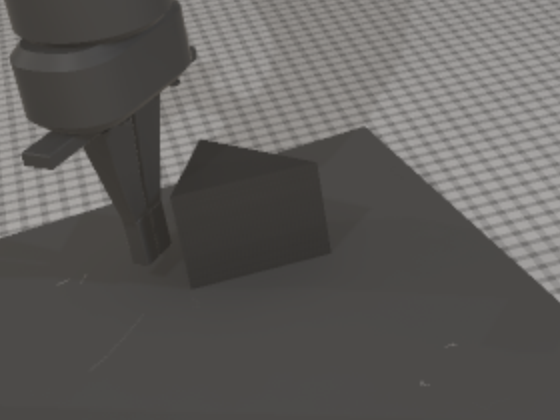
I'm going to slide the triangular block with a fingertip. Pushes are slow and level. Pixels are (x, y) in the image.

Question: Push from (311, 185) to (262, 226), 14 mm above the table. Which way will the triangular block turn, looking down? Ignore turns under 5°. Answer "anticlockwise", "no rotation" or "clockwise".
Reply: clockwise
